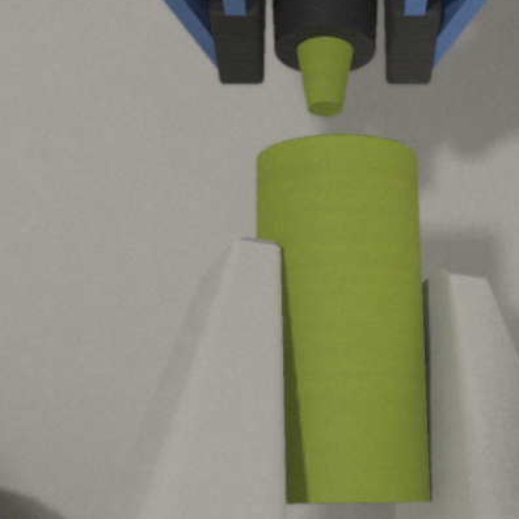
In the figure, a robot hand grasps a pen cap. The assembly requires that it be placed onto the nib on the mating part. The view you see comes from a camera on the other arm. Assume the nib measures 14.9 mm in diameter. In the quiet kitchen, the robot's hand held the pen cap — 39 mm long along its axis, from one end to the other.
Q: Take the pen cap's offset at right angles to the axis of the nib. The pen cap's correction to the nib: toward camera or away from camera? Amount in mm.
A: Away from camera, 10.2 mm.
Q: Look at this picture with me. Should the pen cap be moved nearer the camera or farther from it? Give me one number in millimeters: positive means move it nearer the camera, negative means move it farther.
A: -10.2 mm
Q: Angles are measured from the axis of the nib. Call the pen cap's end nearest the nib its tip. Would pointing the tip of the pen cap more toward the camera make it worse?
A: Yes
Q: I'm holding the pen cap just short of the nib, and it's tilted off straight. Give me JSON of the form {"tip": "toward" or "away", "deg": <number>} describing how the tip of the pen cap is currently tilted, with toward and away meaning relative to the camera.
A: {"tip": "toward", "deg": 7.3}
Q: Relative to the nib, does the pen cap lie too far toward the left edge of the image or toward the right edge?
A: It lies too far toward the right edge.
